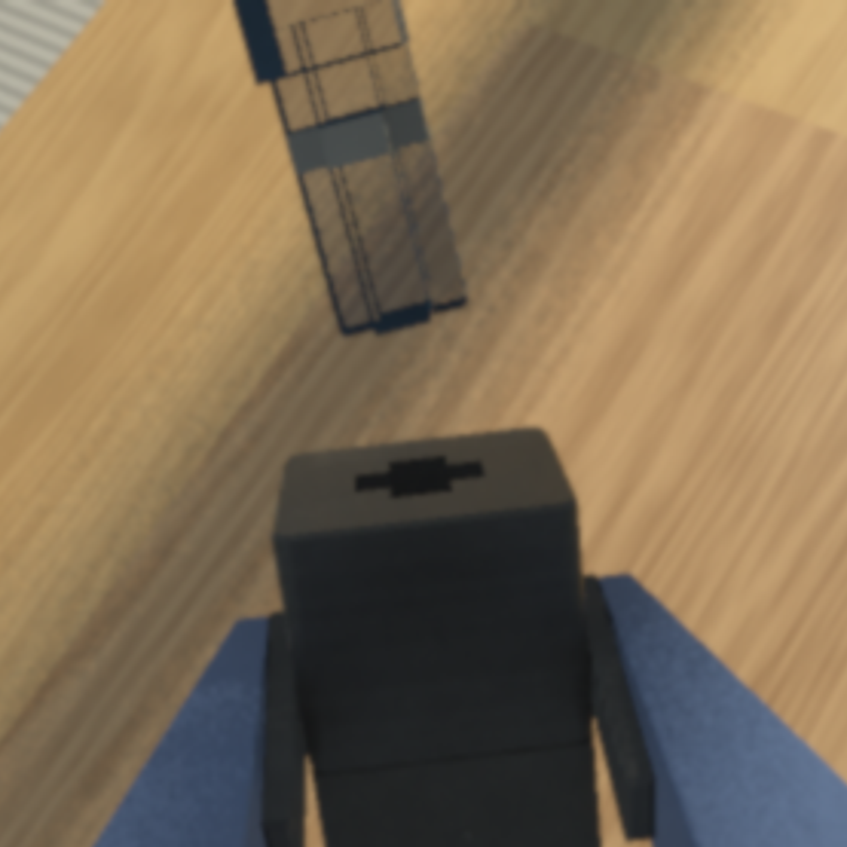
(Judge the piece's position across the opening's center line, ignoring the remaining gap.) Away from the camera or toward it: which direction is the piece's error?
Away from the camera.
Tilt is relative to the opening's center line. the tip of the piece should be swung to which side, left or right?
left
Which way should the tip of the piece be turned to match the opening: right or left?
Left
